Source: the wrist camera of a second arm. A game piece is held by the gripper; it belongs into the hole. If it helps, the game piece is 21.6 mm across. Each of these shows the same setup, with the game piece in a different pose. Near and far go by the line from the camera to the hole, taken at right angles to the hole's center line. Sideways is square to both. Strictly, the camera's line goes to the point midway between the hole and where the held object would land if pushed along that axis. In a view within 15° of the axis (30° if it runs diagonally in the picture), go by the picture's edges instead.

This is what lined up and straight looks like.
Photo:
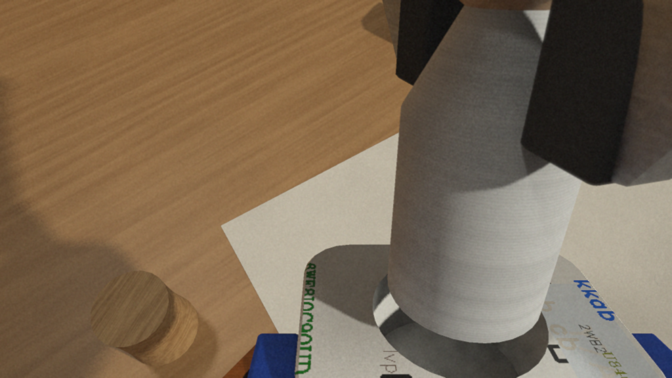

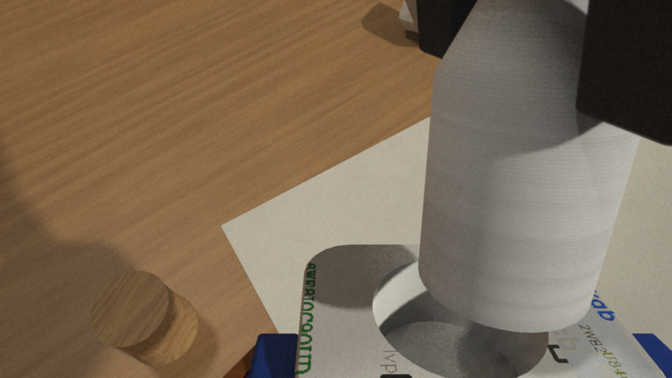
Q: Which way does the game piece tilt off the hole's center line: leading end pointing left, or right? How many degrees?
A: 2 degrees right
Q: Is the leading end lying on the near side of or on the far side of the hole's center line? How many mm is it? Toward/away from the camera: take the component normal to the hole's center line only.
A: 2 mm to the near side
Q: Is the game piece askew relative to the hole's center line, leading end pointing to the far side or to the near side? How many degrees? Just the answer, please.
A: 3 degrees to the near side
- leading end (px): [498, 277]
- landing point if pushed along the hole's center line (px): [487, 326]
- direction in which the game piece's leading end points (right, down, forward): [0.02, 0.91, 0.41]

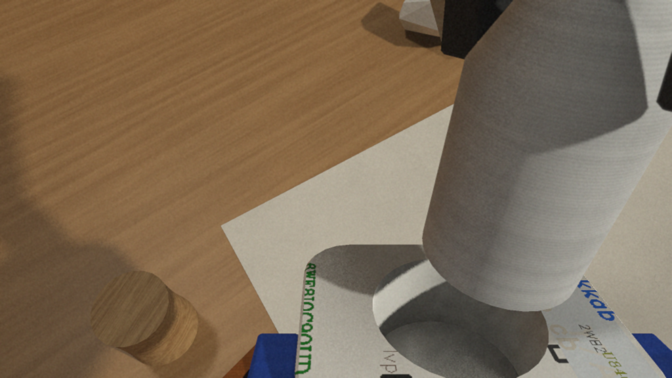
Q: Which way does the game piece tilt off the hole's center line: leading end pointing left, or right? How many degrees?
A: 6 degrees left
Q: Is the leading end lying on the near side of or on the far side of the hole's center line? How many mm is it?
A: 4 mm to the far side
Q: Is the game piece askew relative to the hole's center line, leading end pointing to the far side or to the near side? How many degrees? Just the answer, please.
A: 6 degrees to the far side
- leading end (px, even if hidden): [495, 252]
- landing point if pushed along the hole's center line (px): [485, 301]
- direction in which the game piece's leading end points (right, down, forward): [-0.06, 0.81, 0.59]

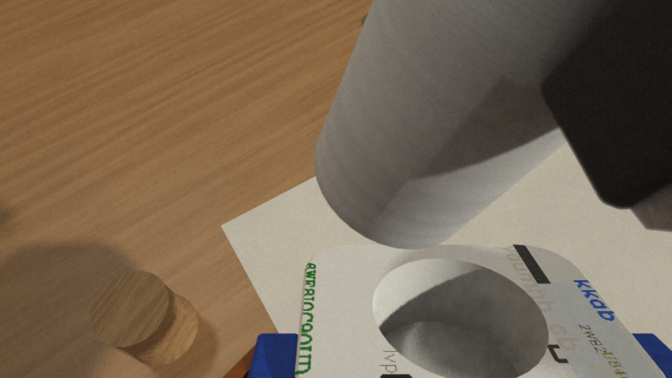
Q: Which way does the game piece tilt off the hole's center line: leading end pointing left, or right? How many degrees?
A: 23 degrees left
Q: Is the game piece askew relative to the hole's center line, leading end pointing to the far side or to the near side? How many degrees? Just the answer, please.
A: 26 degrees to the far side
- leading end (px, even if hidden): [393, 174]
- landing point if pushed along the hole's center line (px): [383, 302]
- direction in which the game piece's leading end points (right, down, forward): [-0.26, 0.50, 0.83]

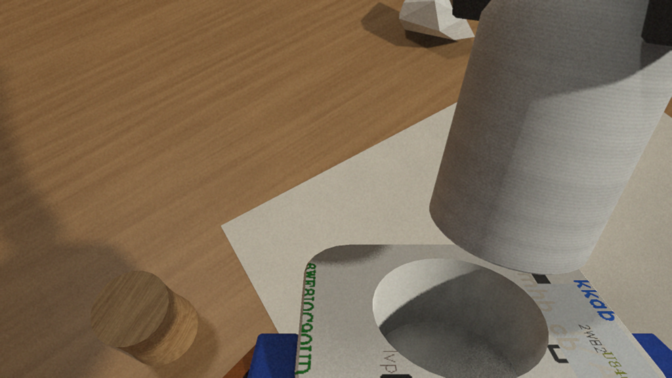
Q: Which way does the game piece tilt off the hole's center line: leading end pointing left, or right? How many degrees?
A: 7 degrees left
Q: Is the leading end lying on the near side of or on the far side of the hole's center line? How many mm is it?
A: 4 mm to the far side
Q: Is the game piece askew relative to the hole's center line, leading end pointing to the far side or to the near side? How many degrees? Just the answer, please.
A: 3 degrees to the near side
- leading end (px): [504, 227]
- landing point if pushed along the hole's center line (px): [487, 300]
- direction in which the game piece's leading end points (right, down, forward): [-0.12, 0.87, 0.47]

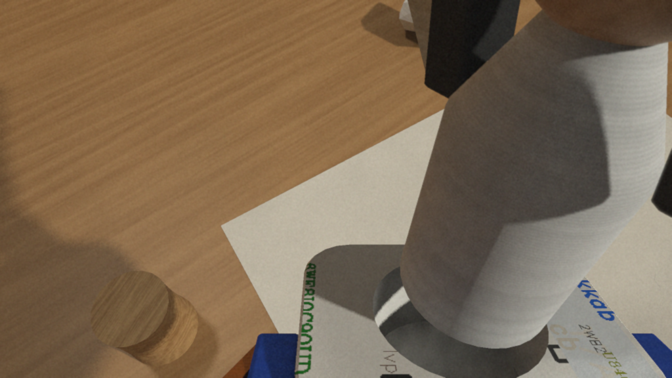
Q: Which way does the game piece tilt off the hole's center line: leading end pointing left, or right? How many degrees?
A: 9 degrees left
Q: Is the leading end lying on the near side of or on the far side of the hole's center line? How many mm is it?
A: 1 mm to the far side
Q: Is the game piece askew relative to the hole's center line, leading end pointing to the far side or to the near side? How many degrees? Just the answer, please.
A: 13 degrees to the far side
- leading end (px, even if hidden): [472, 279]
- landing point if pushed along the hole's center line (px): [466, 307]
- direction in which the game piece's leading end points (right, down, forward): [-0.07, 0.73, 0.68]

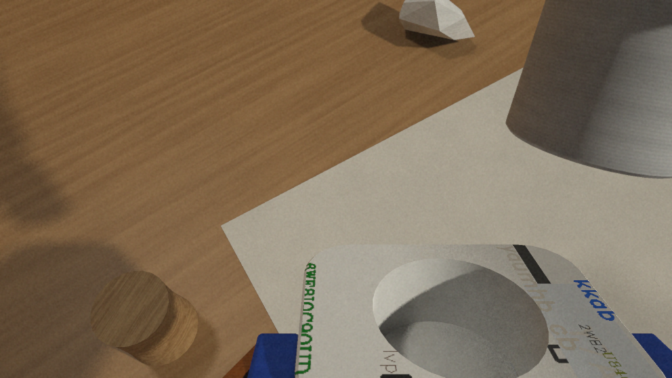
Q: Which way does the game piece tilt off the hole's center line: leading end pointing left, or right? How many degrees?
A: 6 degrees left
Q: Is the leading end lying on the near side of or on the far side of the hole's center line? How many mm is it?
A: 10 mm to the far side
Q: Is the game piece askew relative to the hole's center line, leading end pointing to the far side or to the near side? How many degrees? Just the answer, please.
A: 5 degrees to the near side
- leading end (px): [588, 144]
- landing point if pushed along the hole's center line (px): [543, 292]
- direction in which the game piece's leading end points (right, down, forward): [-0.14, 0.89, 0.44]

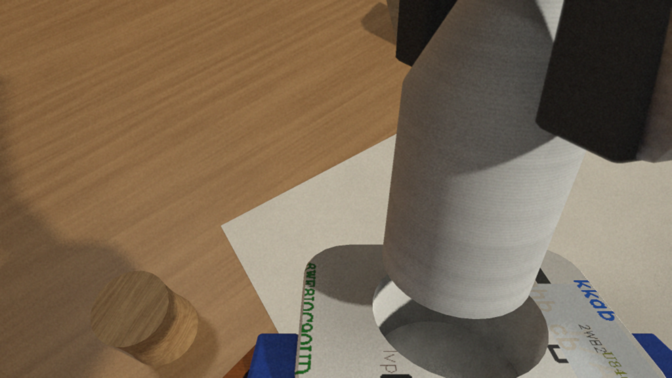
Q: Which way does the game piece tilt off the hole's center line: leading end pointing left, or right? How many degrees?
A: 3 degrees left
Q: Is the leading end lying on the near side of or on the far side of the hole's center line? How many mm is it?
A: 2 mm to the far side
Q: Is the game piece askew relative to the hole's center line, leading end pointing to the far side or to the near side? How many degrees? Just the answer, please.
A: 4 degrees to the far side
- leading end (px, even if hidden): [454, 263]
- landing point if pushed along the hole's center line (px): [448, 298]
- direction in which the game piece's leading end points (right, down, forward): [-0.03, 0.84, 0.54]
